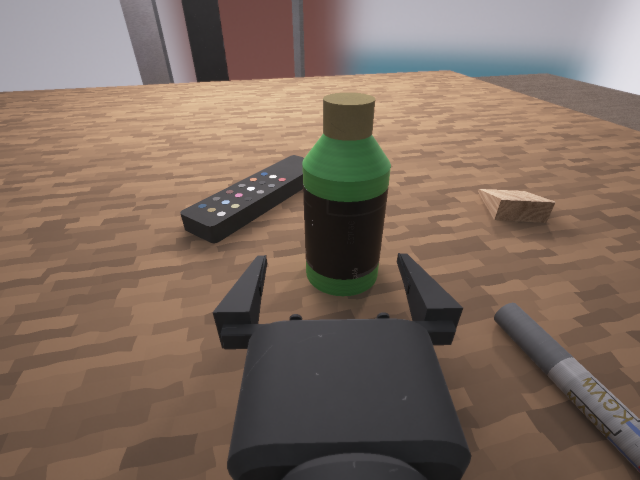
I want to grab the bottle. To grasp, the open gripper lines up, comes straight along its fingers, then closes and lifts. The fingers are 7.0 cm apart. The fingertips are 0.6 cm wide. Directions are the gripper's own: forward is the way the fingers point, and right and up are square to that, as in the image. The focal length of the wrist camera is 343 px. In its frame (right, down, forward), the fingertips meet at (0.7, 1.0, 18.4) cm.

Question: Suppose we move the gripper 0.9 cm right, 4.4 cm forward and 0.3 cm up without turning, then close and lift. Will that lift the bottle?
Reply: Yes.
